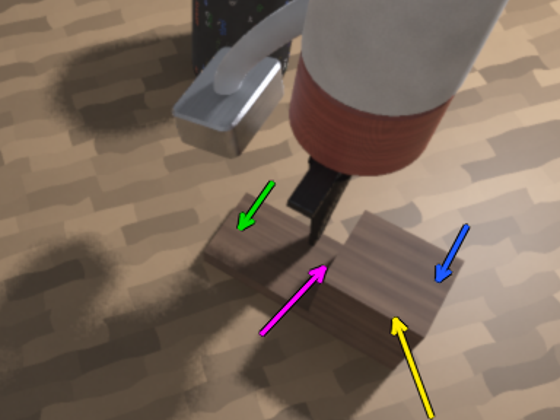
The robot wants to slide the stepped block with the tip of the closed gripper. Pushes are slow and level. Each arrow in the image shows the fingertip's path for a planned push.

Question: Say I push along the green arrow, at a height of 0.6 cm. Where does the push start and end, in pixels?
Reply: From [271, 183] to [240, 227]

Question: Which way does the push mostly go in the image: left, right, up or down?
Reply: down

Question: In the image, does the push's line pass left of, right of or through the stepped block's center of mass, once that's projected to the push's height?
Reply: Left of it

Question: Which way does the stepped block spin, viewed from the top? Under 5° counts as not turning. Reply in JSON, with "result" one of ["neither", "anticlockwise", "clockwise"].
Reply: {"result": "anticlockwise"}
